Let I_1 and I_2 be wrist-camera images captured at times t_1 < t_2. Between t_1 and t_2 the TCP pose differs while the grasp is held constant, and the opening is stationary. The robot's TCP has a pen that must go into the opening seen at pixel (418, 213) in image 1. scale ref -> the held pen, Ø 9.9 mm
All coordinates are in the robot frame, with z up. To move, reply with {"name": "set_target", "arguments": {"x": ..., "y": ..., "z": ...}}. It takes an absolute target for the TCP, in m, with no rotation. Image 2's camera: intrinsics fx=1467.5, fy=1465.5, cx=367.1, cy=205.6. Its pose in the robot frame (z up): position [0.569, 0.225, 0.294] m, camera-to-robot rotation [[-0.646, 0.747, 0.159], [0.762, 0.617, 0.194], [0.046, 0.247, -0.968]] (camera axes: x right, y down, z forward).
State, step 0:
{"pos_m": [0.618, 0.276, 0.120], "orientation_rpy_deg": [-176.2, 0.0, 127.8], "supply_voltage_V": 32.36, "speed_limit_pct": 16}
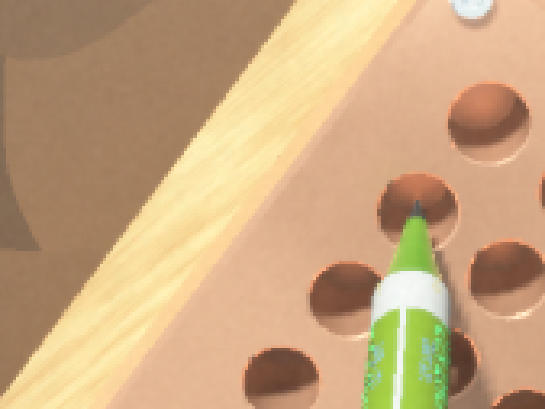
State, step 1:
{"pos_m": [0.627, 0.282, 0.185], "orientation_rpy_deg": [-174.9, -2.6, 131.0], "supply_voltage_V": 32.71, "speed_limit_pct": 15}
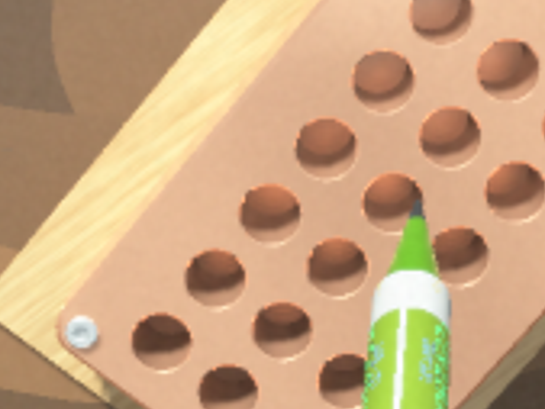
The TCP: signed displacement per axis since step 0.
[0.009, 0.006, 0.065]
